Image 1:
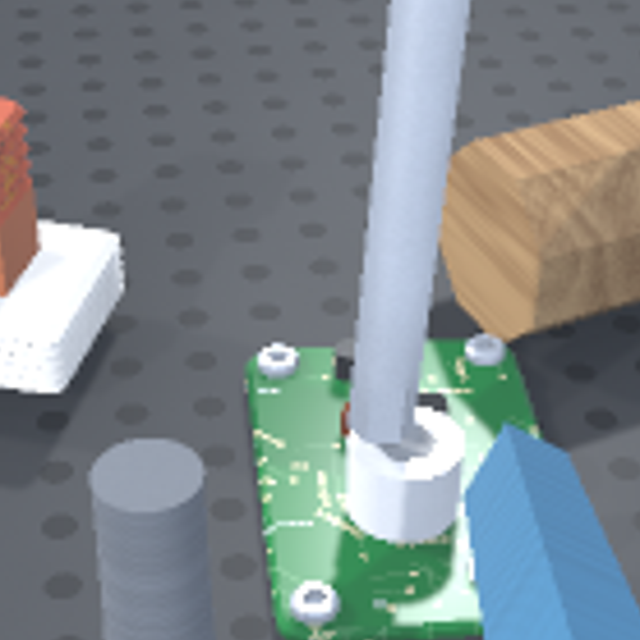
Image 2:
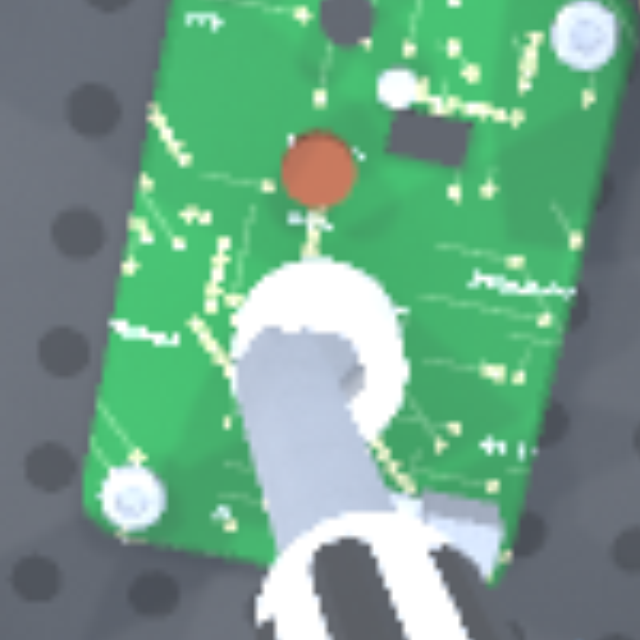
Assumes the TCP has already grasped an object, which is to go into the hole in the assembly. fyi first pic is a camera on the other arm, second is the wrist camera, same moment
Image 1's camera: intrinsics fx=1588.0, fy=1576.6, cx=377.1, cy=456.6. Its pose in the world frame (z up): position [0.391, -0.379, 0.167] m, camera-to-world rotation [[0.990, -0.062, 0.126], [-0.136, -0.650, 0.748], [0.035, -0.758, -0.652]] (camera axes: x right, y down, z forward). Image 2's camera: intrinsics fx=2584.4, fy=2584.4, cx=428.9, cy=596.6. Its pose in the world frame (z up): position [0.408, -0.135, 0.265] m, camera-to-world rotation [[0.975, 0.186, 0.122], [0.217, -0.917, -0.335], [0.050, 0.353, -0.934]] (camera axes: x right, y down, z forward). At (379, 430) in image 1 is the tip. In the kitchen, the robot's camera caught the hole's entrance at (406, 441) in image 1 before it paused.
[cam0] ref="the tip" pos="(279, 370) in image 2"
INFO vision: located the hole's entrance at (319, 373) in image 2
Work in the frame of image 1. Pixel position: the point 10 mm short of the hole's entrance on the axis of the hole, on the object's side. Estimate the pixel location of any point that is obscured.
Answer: (409, 388)

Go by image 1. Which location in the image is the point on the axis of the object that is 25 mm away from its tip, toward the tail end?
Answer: (397, 283)

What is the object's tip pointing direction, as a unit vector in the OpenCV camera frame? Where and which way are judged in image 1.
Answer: [-0.09, 0.80, 0.59]

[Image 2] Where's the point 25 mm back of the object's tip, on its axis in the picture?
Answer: (301, 430)

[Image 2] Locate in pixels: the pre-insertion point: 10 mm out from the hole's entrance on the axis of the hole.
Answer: (320, 401)

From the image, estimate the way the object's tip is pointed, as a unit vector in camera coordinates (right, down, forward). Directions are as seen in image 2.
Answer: [-0.13, -0.30, 0.94]

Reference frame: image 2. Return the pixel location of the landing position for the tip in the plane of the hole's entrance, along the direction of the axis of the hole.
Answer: (279, 363)

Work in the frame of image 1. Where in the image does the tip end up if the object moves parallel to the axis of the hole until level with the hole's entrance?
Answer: (379, 442)

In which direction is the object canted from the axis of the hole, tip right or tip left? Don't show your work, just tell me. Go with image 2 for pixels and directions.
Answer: Left

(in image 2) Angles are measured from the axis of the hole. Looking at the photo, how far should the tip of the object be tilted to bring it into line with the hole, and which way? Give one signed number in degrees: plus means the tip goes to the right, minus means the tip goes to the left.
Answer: 5°

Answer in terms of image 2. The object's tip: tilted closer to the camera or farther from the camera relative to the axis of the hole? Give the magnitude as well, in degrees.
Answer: 3° farther

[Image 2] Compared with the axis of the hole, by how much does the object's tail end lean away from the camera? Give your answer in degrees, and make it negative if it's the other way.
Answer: -3

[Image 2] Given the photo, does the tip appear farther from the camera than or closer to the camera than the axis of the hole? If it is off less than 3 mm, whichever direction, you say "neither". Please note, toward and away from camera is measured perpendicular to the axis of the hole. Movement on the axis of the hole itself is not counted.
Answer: neither

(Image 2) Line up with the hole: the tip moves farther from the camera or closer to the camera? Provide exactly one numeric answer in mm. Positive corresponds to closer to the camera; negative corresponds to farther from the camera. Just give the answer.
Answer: -1.0

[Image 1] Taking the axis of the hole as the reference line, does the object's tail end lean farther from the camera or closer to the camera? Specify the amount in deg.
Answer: 5° farther

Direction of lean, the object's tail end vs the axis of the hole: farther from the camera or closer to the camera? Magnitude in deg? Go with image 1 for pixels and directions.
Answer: 5° farther
